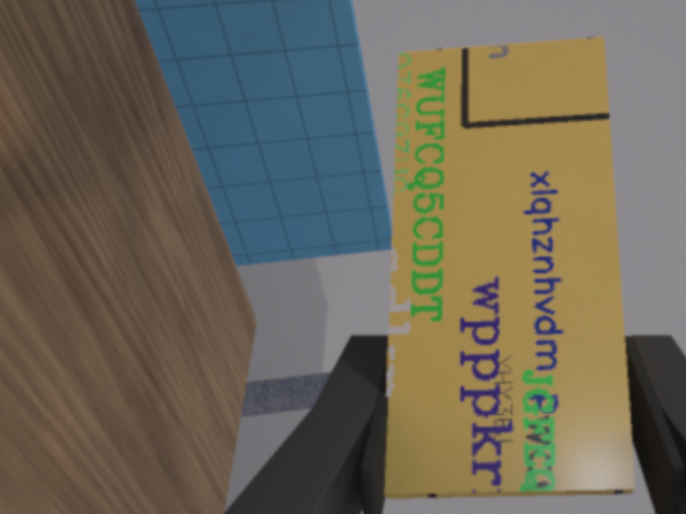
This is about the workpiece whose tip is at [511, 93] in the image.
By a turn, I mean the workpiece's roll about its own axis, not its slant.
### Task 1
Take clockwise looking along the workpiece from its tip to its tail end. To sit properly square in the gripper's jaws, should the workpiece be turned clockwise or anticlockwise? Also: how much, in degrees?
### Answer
9 degrees anticlockwise
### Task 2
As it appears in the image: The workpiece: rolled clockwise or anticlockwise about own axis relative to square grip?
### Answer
anticlockwise
